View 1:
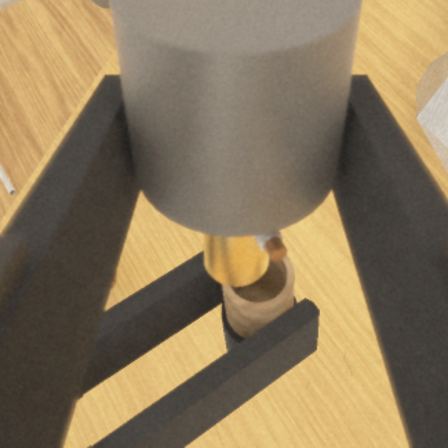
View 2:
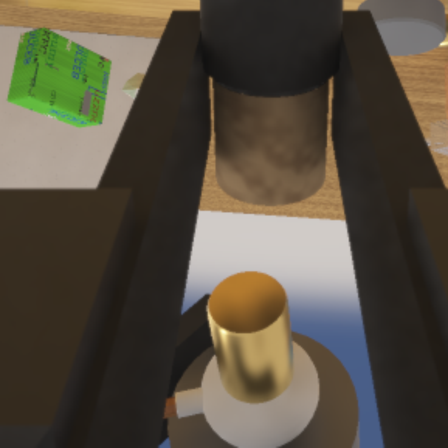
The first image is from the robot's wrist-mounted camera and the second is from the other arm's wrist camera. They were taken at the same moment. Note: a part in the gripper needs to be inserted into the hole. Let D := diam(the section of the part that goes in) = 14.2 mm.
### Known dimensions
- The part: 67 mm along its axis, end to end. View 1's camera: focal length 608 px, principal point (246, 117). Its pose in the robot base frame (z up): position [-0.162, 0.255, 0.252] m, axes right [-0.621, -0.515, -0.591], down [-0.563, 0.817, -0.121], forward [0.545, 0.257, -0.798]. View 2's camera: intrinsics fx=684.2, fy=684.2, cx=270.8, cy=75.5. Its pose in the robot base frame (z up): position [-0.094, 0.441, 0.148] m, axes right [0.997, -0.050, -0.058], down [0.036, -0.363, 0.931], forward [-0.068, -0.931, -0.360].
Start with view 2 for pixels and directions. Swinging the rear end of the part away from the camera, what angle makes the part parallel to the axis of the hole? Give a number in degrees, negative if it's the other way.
-7

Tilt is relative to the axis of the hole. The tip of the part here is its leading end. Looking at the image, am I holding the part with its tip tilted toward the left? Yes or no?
Yes

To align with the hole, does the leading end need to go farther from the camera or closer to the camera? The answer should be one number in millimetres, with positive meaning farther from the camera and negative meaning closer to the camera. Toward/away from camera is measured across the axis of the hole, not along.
7.7

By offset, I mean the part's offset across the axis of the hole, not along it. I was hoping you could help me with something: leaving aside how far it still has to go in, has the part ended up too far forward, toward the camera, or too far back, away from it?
forward
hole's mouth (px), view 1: (257, 274)
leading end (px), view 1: (236, 260)
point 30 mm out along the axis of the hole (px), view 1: (254, 207)
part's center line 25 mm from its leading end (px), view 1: (236, 181)
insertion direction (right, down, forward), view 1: [0.04, 0.67, 0.74]
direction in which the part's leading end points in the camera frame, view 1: [-0.01, 0.77, 0.64]
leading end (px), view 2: (247, 300)
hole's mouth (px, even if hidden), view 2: (270, 173)
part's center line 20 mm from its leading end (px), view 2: (257, 372)
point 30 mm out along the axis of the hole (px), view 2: (269, 307)
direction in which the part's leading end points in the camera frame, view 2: [-0.08, -0.85, -0.52]
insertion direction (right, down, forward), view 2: [0.00, -0.91, -0.42]
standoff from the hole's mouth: 21.0 mm
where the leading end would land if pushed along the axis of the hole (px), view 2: (245, 200)
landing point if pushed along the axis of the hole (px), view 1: (240, 303)

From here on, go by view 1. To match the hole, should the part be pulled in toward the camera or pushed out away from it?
Pushed out

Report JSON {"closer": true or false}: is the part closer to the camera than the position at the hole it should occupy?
{"closer": true}
